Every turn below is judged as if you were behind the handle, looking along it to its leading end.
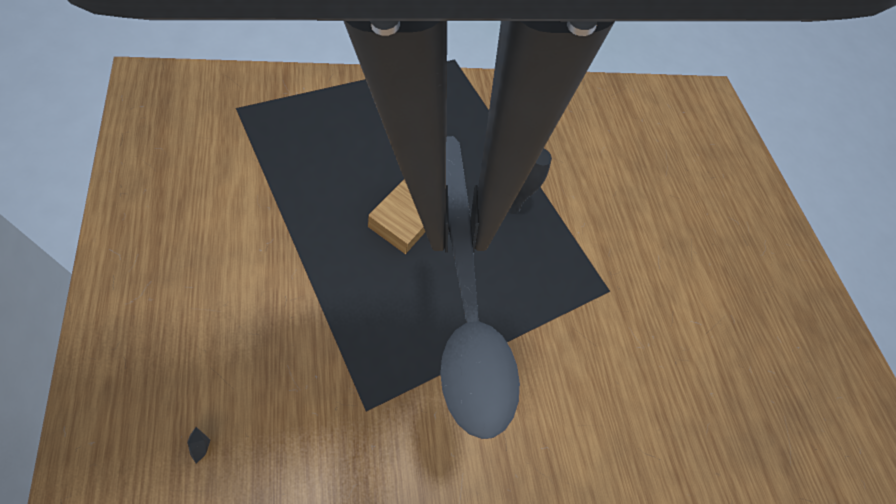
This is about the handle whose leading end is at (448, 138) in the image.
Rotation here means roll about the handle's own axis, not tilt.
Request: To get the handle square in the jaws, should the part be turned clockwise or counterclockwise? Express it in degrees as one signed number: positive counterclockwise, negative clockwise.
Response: -3.2
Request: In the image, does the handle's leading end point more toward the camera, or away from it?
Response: Away
